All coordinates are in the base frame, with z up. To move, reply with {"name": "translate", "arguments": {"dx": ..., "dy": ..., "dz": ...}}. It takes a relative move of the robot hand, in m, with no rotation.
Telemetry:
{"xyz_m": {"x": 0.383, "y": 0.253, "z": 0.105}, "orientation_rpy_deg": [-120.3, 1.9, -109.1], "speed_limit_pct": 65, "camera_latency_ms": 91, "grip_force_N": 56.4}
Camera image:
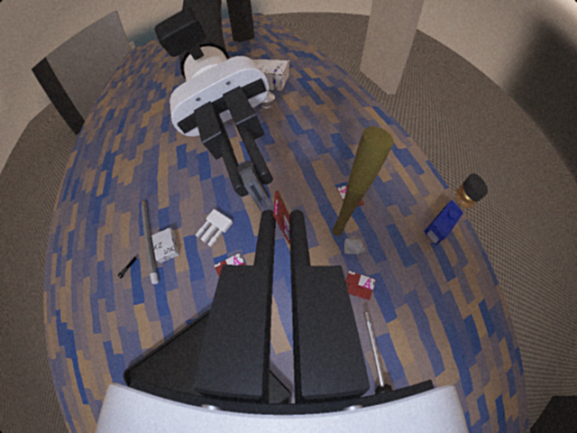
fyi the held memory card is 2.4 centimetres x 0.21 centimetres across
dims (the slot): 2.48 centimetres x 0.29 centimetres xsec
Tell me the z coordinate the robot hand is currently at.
0.105
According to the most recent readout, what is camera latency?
91 ms
